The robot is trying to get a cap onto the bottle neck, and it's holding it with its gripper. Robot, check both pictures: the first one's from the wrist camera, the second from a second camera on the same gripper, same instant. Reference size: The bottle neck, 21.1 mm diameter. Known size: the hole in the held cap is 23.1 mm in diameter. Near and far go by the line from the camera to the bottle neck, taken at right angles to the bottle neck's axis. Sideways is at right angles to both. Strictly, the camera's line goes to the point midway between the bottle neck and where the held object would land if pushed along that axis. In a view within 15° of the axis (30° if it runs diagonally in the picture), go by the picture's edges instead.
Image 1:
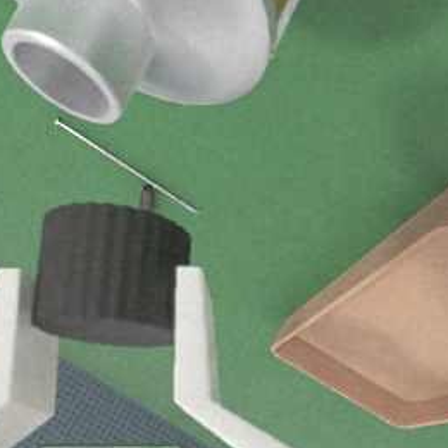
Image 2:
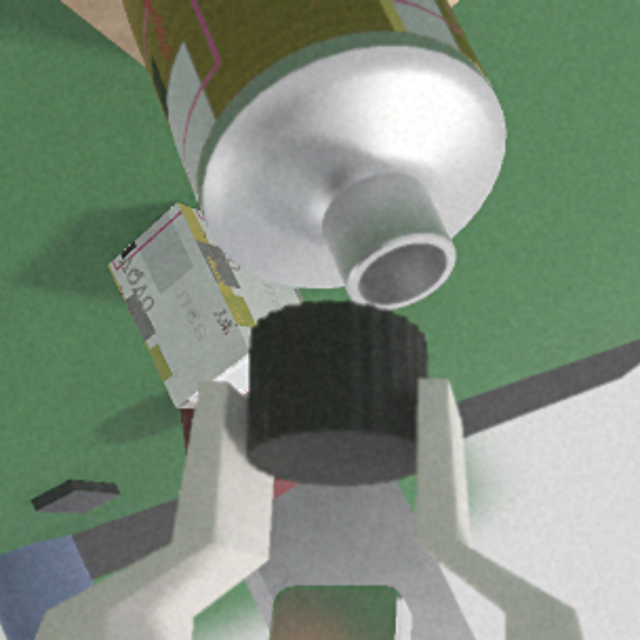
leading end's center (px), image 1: (119, 232)
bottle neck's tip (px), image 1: (62, 82)
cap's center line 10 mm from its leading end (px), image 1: (114, 284)
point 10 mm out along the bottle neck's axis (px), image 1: (35, 133)
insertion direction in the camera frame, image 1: [0.40, -0.91, 0.14]
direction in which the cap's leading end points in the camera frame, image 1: [0.06, -0.99, 0.14]
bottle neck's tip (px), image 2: (403, 275)
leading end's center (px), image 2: (340, 344)
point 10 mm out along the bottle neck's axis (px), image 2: (424, 321)
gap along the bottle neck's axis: 1.61 cm
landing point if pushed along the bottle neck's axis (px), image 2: (305, 260)
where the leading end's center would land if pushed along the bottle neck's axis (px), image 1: (155, 158)
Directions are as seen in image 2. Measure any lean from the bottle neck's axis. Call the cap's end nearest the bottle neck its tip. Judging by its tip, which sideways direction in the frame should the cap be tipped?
Left
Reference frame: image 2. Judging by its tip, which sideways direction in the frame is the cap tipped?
Right
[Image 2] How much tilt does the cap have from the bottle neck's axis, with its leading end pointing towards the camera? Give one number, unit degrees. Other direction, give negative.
-1
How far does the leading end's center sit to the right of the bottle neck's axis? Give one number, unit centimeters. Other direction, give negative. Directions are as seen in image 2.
-1.43
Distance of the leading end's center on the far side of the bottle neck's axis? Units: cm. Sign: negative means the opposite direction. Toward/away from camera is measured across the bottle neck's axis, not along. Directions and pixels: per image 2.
-1.47
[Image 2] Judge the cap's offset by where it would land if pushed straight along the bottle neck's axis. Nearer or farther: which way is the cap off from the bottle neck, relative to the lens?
Nearer
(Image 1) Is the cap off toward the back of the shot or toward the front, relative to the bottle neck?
Toward the back
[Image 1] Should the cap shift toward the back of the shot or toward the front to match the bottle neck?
Toward the front
